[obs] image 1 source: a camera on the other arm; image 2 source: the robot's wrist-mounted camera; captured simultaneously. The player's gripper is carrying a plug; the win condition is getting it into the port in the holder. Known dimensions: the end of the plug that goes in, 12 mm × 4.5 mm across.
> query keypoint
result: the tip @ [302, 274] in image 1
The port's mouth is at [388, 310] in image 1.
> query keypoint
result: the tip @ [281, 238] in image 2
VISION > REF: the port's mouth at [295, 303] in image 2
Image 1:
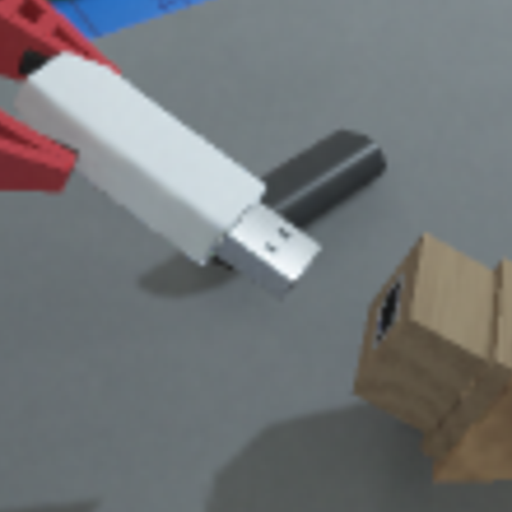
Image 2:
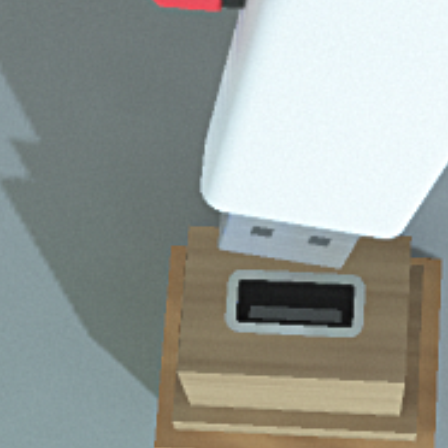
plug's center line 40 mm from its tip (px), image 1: [84, 113]
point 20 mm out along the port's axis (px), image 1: [272, 243]
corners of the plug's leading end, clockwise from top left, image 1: [323, 246], [309, 267], [280, 302], [295, 281]
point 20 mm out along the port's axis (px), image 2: [287, 226]
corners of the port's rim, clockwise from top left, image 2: [238, 278], [355, 284], [352, 328], [235, 322]
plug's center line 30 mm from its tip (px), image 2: [353, 77]
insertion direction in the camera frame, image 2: [0.00, 0.21, 0.98]
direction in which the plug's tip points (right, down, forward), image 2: [-0.22, 0.21, 0.95]
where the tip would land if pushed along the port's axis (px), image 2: [287, 290]
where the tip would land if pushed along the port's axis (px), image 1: [383, 320]

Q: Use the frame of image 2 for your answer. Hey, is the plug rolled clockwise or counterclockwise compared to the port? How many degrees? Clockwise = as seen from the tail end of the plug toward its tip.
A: clockwise, 2°

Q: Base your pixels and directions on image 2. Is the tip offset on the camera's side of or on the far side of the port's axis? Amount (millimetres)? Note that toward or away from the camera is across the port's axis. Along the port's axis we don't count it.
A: far side, 1.6 mm

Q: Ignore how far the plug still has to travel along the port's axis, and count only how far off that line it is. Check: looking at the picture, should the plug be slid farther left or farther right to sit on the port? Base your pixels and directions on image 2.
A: Farther right

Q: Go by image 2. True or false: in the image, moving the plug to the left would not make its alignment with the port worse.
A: False

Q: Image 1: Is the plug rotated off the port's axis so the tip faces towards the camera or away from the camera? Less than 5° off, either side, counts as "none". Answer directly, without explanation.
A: towards

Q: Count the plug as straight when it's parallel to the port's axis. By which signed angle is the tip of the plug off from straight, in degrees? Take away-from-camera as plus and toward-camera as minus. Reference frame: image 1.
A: -11°
